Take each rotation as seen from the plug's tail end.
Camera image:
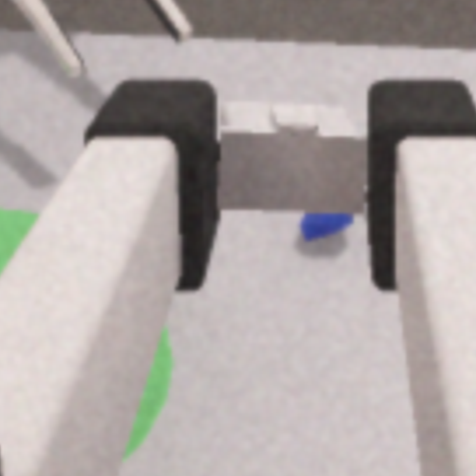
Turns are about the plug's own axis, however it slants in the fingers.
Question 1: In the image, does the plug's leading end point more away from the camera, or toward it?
away
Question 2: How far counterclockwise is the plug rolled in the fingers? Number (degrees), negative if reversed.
-5
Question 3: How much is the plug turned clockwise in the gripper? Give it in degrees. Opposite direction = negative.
5
